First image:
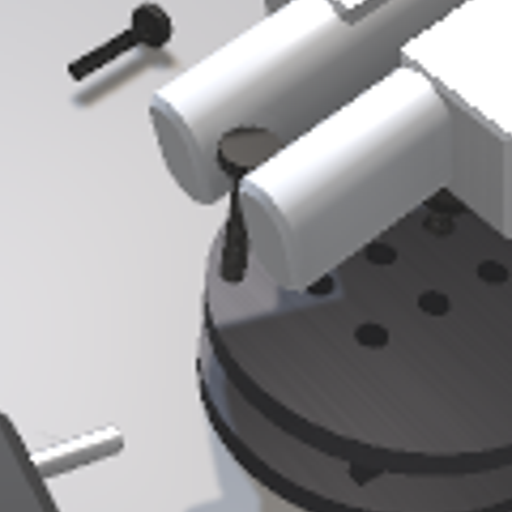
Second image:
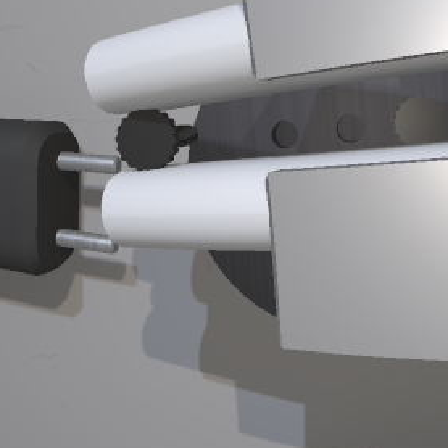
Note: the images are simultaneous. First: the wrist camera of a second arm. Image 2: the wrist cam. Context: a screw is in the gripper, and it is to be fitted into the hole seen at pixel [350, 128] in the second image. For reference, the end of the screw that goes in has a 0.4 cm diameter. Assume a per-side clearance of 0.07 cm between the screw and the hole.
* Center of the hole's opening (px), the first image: [380, 253]
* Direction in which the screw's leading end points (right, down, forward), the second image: [0.37, -0.05, 0.93]
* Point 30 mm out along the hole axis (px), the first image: [411, 109]
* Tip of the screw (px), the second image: [188, 135]
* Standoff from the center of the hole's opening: 9 mm
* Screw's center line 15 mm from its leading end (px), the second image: [164, 137]

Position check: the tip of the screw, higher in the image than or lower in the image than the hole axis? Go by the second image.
Lower

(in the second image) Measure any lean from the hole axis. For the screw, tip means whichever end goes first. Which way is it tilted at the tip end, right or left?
left

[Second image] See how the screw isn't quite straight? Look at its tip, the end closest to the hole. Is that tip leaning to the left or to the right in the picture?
Left
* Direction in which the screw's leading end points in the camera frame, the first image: [-0.13, 0.73, 0.67]
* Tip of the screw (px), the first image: [231, 275]
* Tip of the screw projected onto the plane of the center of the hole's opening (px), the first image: [226, 318]
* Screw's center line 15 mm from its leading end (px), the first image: [244, 199]
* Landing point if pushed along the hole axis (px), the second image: [202, 133]

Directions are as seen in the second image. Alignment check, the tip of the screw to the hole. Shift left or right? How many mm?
30 mm right

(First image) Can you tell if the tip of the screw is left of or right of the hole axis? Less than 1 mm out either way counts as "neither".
Left

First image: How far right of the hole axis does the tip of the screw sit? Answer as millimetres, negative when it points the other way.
-22
